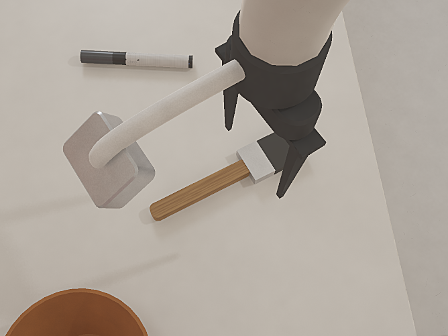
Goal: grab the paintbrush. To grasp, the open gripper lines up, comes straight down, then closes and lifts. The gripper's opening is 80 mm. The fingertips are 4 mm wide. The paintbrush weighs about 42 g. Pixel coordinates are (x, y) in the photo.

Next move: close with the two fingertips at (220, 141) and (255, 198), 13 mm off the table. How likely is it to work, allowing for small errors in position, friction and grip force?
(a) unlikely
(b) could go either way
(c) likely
b
